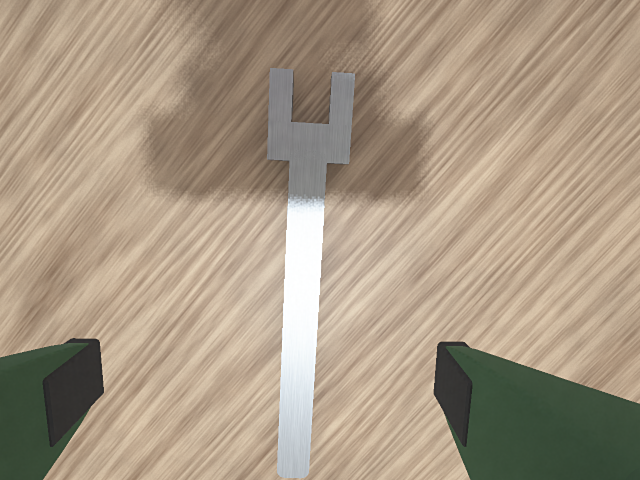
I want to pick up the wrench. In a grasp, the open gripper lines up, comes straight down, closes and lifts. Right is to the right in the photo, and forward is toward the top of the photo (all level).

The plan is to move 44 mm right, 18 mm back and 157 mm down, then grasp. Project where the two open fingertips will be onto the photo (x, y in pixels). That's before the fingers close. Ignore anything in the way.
(291, 275) and (422, 277)

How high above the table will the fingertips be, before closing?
5 mm

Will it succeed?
No.

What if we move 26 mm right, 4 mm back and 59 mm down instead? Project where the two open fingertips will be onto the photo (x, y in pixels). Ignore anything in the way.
(238, 306) and (448, 308)
